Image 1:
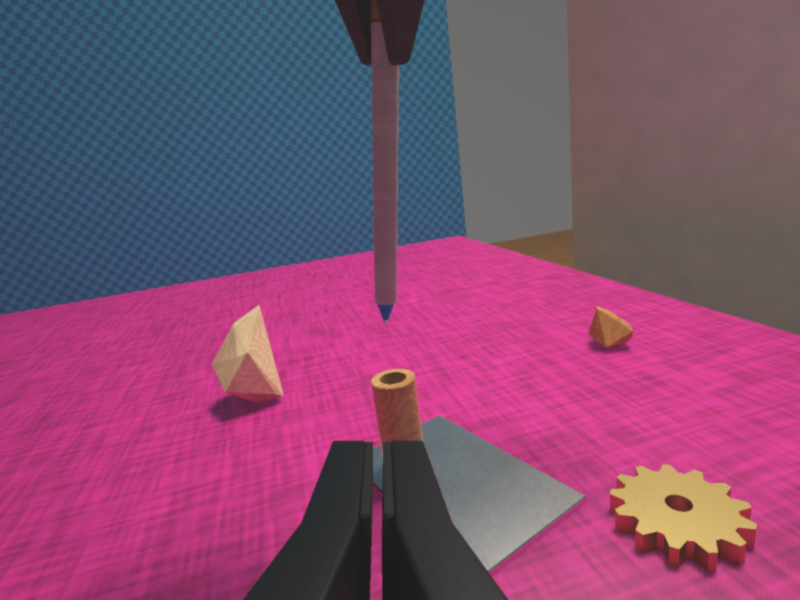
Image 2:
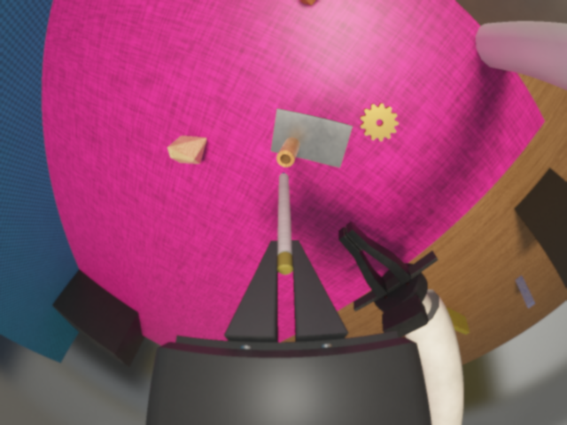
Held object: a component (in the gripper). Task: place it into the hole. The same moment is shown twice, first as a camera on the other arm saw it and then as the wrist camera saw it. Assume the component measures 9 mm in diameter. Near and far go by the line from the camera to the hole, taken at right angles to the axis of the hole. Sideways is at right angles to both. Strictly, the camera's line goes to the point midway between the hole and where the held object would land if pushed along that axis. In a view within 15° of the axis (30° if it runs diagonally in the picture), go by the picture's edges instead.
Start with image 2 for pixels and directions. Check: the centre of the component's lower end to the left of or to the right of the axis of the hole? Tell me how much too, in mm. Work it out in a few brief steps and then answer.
Leading end at (283, 172), hole at (285, 159)
Gap along the axis ≈ 26.1 mm
Pushed straight in, it lands at (288, 161)
Its miss has a component of 3.8 px right
Scale that way ≈ 0.93 px/mm
Offset = 3.8 / 0.93 = 4.1 mm
=> Right, 4.1 mm
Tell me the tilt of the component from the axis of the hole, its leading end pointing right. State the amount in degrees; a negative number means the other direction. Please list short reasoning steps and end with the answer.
Leading end at (283, 172)
50 mm back along its center line: (284, 200)
If it were straight, that would be at (271, 200)
The difference has a component of 11.6 px right
At about 1.26 px/mm, that's 11.6 / 1.26 = 9.2 mm
Its tail end leans asin(9.2 / 50) = 11° that way, so its leading end points left
=> -11
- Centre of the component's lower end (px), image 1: (385, 324)
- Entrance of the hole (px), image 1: (392, 378)
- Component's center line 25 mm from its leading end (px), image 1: (385, 267)
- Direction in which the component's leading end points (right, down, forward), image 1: [-0.01, 0.91, 0.42]
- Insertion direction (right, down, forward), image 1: [0.12, 0.95, 0.28]
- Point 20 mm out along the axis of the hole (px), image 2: (281, 167)
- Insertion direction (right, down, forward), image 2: [0.19, -0.58, 0.79]
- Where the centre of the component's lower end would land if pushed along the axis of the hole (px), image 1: (393, 382)
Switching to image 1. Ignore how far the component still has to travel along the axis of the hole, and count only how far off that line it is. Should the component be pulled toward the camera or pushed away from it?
pushed
